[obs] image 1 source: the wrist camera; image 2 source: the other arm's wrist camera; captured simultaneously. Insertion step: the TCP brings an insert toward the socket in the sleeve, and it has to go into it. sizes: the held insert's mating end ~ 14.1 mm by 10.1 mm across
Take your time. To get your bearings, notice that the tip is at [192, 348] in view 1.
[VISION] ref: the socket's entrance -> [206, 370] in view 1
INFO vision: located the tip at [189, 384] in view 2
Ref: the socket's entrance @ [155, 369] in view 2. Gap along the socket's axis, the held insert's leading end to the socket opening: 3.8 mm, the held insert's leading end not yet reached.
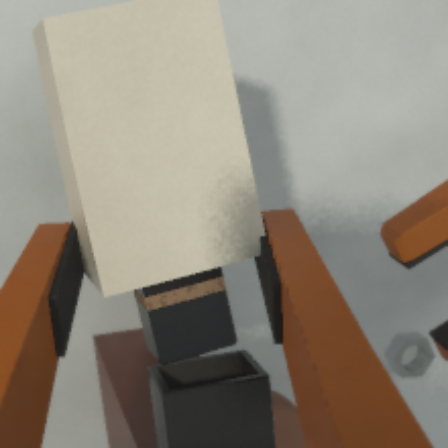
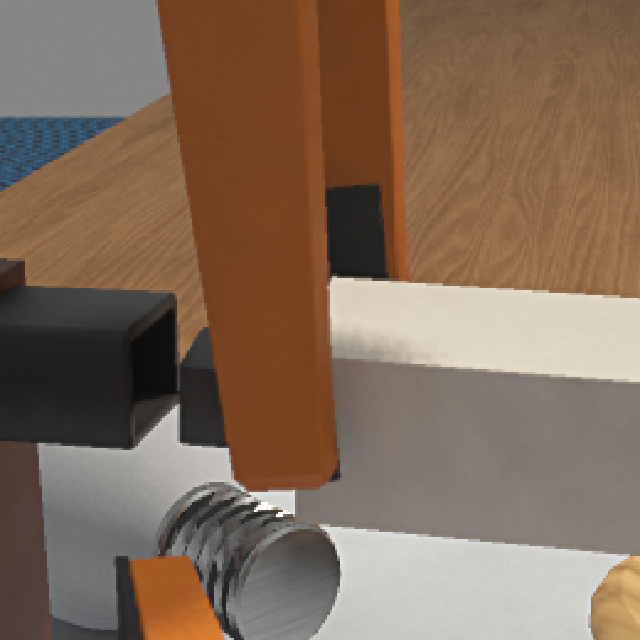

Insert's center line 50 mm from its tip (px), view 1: [131, 69]
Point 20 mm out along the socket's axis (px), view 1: [195, 262]
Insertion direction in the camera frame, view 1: [0.08, 0.99, 0.10]
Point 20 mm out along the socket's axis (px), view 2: [313, 379]
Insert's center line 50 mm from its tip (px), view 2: [603, 418]
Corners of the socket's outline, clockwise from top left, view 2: [130, 341], [173, 305], [177, 394], [135, 436]
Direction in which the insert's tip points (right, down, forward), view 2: [-0.98, -0.08, 0.19]
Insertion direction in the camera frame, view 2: [-0.95, -0.06, 0.30]
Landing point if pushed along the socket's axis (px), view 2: [160, 382]
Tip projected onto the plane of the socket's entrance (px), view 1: [194, 367]

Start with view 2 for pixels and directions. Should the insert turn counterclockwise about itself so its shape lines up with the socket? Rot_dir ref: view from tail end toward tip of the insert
No

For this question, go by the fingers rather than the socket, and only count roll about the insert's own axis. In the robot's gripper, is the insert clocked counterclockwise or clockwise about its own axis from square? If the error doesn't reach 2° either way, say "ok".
Counterclockwise

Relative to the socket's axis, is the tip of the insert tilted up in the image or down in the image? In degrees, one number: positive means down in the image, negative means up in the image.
-1.1

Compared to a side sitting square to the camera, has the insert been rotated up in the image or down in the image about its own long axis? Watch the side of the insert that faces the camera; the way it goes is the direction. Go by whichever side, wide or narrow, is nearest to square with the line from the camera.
Down

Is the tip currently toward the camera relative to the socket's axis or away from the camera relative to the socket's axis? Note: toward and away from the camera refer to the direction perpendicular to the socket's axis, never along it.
Away

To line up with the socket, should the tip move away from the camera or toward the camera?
Toward

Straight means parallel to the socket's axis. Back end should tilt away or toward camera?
toward

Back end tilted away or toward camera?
away
